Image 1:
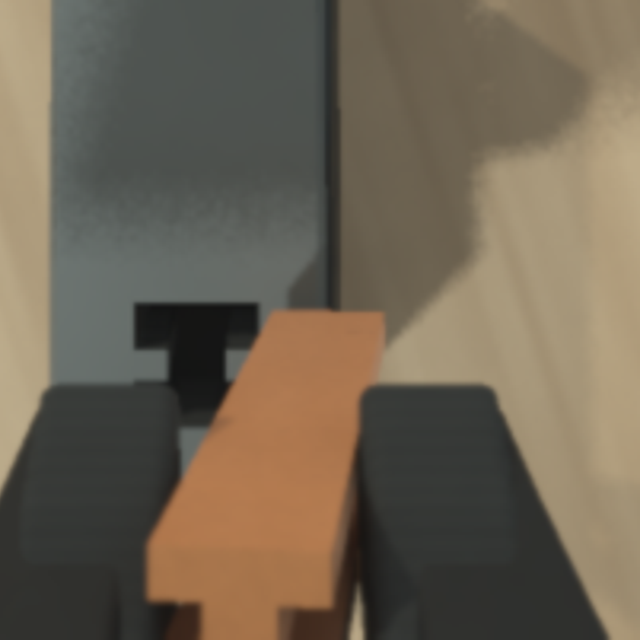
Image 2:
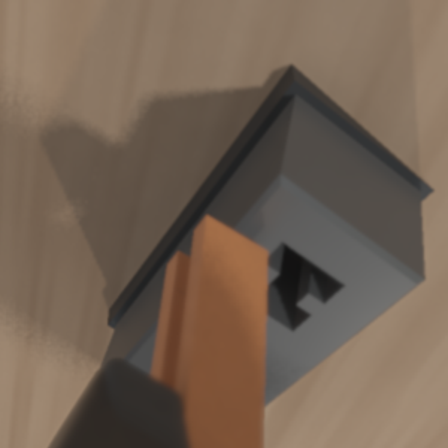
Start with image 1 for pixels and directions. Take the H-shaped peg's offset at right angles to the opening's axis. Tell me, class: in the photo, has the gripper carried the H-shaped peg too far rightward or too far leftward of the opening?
It has carried it too far rightward.
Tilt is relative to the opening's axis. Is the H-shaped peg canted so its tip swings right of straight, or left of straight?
Right
